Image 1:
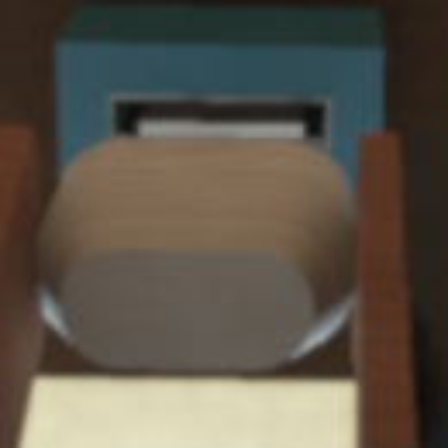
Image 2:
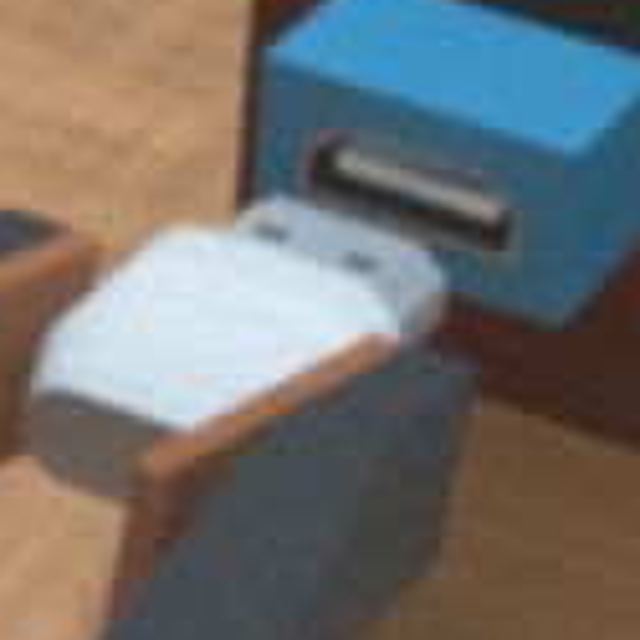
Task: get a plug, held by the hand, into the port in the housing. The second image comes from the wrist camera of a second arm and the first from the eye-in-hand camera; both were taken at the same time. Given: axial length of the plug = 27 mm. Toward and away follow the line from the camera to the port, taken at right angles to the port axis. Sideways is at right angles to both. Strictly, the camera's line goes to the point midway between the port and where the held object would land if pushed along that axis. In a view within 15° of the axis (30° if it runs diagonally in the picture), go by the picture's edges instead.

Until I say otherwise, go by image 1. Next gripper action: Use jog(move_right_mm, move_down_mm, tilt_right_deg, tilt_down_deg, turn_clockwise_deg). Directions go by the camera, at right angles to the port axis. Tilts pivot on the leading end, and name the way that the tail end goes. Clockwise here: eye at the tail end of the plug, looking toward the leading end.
jog(0.0, 0.0, 0, 0, 0)
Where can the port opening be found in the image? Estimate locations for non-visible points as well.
(220, 136)
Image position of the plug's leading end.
(214, 169)
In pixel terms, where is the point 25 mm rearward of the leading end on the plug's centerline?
(189, 297)
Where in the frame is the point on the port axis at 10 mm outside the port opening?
(213, 175)
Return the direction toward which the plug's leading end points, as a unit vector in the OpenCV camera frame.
[-0.02, -0.37, 0.93]
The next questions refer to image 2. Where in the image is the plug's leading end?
(346, 249)
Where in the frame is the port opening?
(410, 190)
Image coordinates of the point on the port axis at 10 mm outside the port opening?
(335, 259)
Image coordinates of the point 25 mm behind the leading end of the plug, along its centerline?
(140, 439)
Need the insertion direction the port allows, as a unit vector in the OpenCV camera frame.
[0.40, -0.34, 0.85]
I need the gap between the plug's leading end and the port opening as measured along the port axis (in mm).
9 mm
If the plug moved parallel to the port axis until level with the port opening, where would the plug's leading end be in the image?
(410, 190)
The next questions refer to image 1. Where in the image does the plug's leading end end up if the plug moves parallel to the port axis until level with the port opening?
(220, 135)
